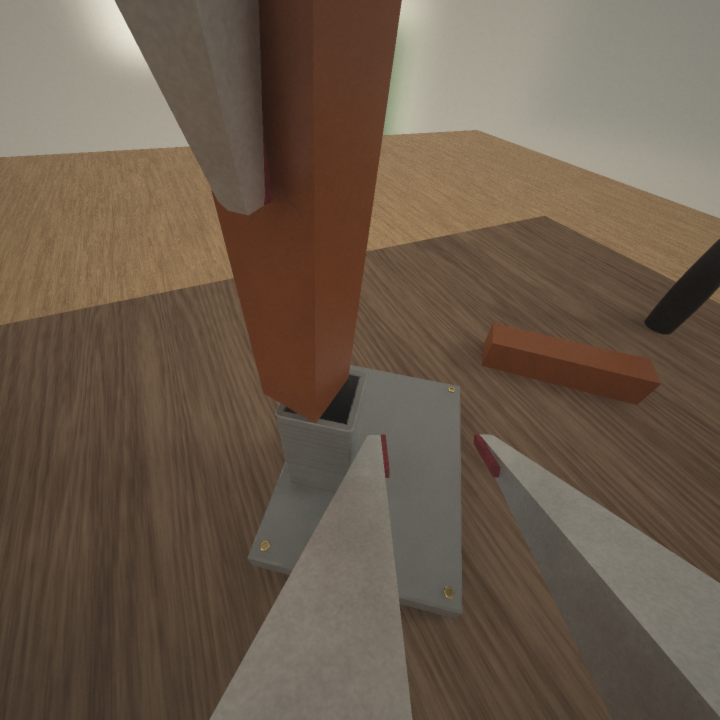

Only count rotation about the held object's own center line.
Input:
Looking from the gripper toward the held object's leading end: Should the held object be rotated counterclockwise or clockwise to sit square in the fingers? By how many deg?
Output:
counterclockwise, 8 deg
